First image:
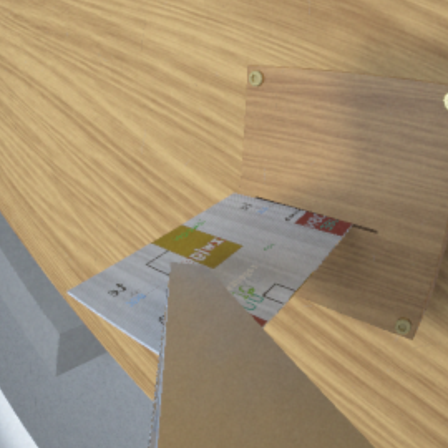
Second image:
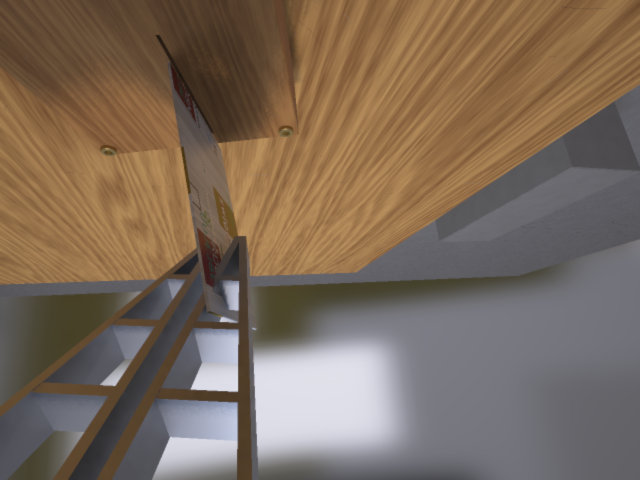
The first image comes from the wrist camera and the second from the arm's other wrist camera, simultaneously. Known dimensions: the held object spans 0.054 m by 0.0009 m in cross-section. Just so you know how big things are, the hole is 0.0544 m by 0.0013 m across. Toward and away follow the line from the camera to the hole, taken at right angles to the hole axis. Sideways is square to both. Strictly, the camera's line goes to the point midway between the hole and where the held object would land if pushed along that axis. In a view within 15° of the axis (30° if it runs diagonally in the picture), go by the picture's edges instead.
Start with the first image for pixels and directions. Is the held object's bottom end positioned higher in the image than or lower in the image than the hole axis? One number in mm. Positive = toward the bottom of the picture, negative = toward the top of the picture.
-6.2
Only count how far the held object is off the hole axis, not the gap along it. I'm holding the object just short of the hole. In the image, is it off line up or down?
up
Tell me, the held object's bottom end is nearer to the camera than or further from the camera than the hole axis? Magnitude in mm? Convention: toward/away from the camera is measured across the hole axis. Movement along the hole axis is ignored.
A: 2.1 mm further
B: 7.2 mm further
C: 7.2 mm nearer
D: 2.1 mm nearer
B
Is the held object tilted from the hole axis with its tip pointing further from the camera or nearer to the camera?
nearer
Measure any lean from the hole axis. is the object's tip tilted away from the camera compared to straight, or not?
no
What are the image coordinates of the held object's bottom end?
(289, 207)
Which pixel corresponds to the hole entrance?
(312, 213)
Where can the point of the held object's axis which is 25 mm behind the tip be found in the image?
(256, 234)
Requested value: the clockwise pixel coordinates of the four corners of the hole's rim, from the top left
(257, 196), (375, 229), (374, 233), (257, 199)
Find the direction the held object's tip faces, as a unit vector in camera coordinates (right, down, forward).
[0.69, -0.33, 0.64]
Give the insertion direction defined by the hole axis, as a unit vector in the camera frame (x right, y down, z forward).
[0.71, -0.17, 0.68]
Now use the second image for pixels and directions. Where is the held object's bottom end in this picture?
(198, 112)
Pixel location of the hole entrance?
(190, 93)
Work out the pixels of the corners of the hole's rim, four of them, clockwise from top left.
(156, 37), (160, 37), (213, 132), (211, 132)
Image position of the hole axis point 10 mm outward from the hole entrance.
(190, 115)
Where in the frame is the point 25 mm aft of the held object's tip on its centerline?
(208, 165)
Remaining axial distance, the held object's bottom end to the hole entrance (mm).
1.7 mm
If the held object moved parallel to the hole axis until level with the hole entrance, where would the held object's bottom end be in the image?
(198, 109)
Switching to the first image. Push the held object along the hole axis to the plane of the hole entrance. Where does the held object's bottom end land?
(291, 206)
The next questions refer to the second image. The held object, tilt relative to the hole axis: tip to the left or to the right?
left
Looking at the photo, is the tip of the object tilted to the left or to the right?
To the left.
